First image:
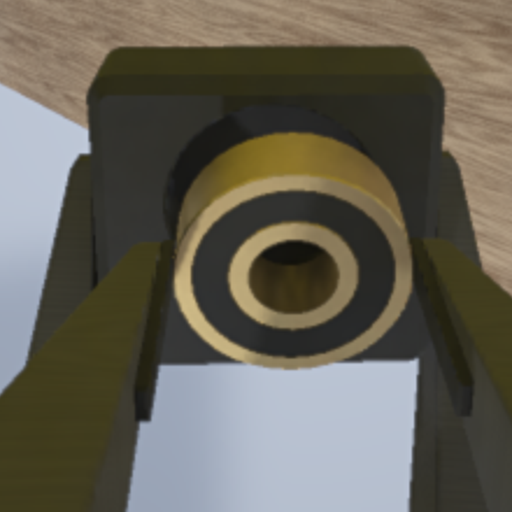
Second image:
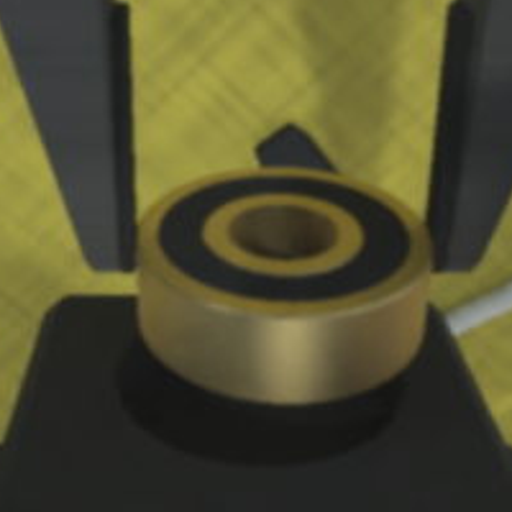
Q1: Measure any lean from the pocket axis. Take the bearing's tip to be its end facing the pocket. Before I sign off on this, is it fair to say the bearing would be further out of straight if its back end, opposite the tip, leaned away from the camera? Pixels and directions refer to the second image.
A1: No
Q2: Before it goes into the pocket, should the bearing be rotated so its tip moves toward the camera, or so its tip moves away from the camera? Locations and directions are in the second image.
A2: It should be rotated so its tip moves toward the camera.
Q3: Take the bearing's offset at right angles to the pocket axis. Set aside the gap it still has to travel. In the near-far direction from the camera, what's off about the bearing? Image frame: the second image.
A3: It's too far from the camera.
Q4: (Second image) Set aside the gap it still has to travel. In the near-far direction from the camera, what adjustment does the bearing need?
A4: Move it nearer the camera.
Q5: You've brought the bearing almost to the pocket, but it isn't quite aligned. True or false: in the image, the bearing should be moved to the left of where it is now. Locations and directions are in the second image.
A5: True
